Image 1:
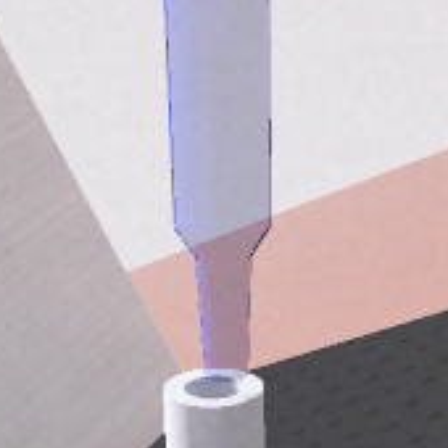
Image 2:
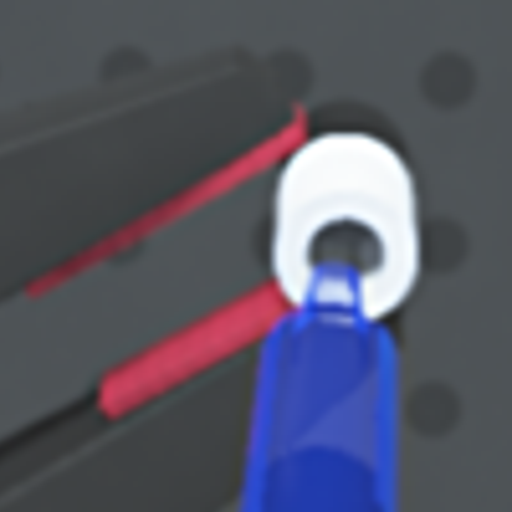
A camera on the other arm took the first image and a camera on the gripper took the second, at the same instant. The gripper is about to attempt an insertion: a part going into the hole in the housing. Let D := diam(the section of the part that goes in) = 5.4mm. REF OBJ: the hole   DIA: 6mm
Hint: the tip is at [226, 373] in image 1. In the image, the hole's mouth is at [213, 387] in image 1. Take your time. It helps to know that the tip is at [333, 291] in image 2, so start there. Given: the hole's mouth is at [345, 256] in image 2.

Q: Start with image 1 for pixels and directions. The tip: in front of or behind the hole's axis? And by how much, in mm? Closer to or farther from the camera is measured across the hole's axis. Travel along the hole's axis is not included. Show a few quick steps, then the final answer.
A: Image 1: tip at [226, 373], hole at [213, 387]
Image 2: tip at [333, 291], hole at [345, 256]
Let g be the gap along the axis, d the offset away from image 1's camera, and s the offset to the right in image 1
s ≈ 1.3 mm
In image 1 it looks 1.3 mm out along the axis: 0.93 g + 0.38 d = 1.3
In image 2 it looks -0.9 mm across the axis (right is positive): 0.88 d + 0.48 s = -0.9
Solving: g = 2.1 mm, d = -1.7 mm
Final answer: 1.7 mm in front

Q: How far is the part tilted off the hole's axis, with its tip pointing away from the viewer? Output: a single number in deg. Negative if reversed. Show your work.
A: If it were straight, the part would be seen about 68° from end-on
It's seen about 67° from end-on
Its rear end leans 68 - 67 = 1° toward the viewer, so its tip points away from the viewer
Final answer: 1
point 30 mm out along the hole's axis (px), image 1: [205, 80]
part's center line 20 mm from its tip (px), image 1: [221, 173]
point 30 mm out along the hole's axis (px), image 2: [348, 407]
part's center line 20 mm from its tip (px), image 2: [326, 393]
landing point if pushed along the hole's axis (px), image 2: [333, 281]
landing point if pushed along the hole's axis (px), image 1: [226, 393]
